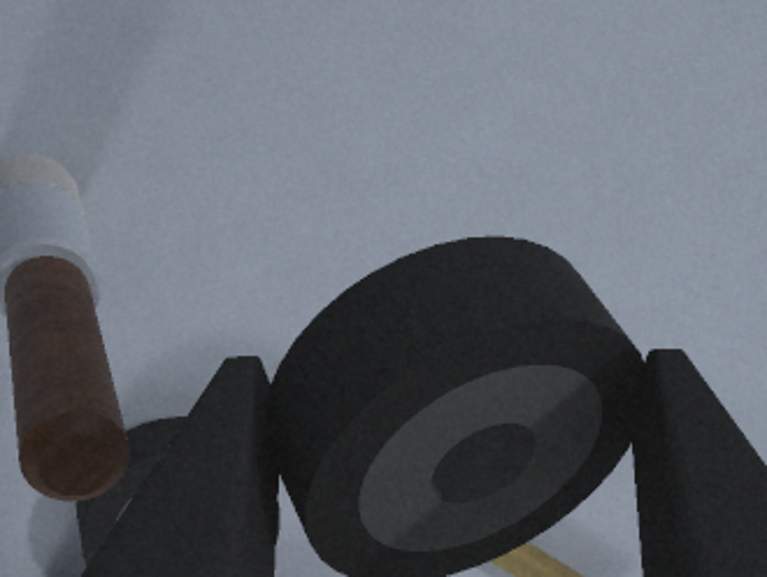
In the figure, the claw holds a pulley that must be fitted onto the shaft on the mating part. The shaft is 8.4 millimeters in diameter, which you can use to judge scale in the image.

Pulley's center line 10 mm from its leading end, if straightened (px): (477, 434)
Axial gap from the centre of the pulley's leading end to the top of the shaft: 4.3 mm
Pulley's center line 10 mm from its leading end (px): (483, 463)
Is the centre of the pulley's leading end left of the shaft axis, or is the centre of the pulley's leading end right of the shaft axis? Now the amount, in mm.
Right, 28.4 mm
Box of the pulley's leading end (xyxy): [260, 230, 586, 492]
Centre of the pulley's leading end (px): (430, 374)
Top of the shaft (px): (77, 465)
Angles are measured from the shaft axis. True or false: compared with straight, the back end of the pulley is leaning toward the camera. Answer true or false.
false
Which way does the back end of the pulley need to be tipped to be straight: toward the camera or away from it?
The back end needs to be tipped toward the camera.
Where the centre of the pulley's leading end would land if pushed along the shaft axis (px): (412, 351)
